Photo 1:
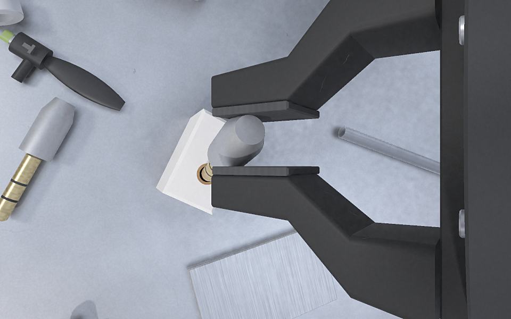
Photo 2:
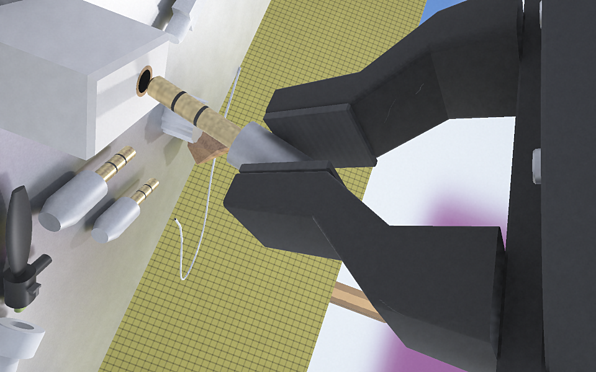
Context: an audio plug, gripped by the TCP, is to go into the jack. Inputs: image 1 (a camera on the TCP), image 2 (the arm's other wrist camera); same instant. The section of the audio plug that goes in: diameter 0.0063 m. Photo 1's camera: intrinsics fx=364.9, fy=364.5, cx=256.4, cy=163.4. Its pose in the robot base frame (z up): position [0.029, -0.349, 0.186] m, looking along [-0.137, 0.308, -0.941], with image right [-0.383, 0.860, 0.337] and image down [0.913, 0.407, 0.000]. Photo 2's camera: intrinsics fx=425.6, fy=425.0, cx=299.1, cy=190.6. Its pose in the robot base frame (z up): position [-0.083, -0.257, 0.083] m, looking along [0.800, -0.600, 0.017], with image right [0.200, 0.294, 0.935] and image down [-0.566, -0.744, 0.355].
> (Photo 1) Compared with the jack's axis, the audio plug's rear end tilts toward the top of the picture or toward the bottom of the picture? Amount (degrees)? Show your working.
Tip at (208, 174)
50 mm back along its center line: (243, 136)
If it were straight, that would be at (246, 178)
The difference has a component of 42.4 px toward the top of the picture
At about 3.49 px/mm, that's 42.4 / 3.49 = 12.1 mm
Its rear end leans asin(12.1 / 50) = 14° that way, so its tip points toward the bottom of the picture
So: 14° up
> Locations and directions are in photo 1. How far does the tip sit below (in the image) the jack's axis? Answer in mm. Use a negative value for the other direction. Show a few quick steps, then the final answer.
Tip at (208, 174), jack at (207, 174)
Gap along the axis ≈ 2.4 mm
Pushed straight in, it lands at (207, 174)
Its miss has a component of 0.0 px toward the top of the picture
Scale that way ≈ 2.38 px/mm
Offset = 0.0 / 2.38 = 0.0 mm
So: 0.0
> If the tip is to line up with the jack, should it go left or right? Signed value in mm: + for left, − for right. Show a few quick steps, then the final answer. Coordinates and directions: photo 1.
Tip at (208, 174), jack at (207, 174)
Gap along the axis ≈ 2.4 mm
Pushed straight in, it lands at (207, 174)
Its miss has a component of 0.1 px right
Scale that way ≈ 2.35 px/mm
Offset = 0.1 / 2.35 = 0.0 mm
So: 0.0
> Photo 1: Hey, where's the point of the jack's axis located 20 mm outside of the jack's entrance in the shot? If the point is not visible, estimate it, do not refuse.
(218, 175)
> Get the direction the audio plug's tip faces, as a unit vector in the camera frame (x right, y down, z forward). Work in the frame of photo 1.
[-0.32, 0.24, 0.91]
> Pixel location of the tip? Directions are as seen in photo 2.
(152, 84)
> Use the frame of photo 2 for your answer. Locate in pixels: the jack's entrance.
(144, 81)
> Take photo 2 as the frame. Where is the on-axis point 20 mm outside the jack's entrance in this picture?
(212, 107)
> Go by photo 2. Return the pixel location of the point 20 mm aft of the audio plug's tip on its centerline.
(211, 122)
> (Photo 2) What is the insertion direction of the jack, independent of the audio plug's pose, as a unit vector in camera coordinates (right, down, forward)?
[-0.93, -0.36, -0.02]
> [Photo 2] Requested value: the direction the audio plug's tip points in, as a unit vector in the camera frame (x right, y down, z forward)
[-0.83, -0.55, 0.10]
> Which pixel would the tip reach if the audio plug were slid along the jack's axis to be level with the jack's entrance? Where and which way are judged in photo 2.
(144, 81)
